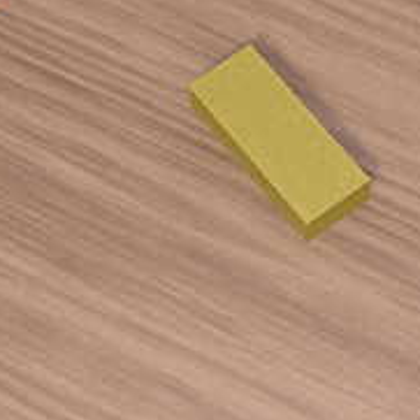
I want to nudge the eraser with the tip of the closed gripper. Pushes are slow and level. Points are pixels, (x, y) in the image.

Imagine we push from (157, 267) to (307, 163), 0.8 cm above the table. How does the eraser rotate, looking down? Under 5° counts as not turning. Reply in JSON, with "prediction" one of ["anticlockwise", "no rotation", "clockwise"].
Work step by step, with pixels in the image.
In the image, it goes mostly right.
The center of mass is at (278, 142).
The push's line passes below the center of mass.
Pushing right, below the center of mass, turns it counterclockwise.
Answer: {"prediction": "anticlockwise"}
